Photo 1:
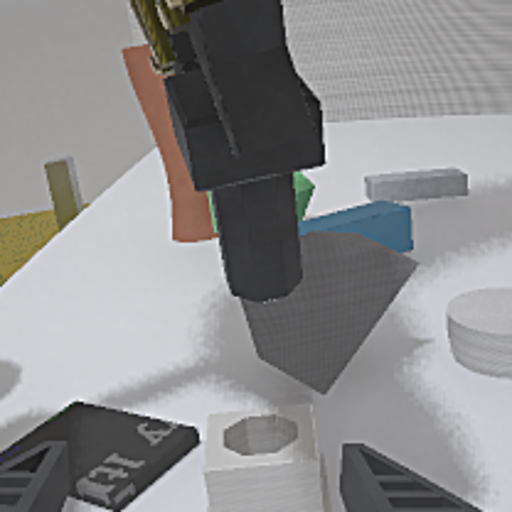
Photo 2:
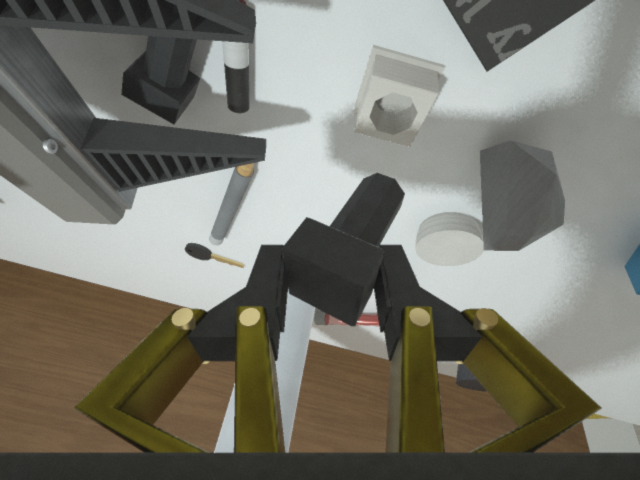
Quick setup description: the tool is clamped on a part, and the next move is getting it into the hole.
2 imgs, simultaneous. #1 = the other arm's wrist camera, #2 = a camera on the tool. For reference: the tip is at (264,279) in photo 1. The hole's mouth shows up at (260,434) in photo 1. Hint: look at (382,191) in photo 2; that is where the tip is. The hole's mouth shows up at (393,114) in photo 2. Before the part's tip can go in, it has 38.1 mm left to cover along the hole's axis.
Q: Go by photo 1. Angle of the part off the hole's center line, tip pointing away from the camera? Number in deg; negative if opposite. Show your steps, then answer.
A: If it were straight, the part would be seen about 71° from end-on
It's seen about 51° from end-on
Its tail end leans 71 - 51 = 20° closer to the camera, so its tip points farther from the camera
Answer: 20
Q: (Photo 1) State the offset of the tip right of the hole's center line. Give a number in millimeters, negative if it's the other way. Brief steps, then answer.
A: Tip at (264,279), hole at (260,434)
Gap along the axis ≈ 38.1 mm
Pushed straight in, it lands at (283,431)
Its miss has a component of 23.3 px right
Scale that way ≈ 4.25 px/mm
Offset = 23.3 / 4.25 = 5.5 mm
Answer: 5.5
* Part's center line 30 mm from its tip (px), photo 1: (247,157)
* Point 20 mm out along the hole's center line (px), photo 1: (249,358)
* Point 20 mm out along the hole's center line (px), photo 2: (390,146)
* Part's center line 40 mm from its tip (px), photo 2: (328,277)
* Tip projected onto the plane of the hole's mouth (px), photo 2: (388,126)
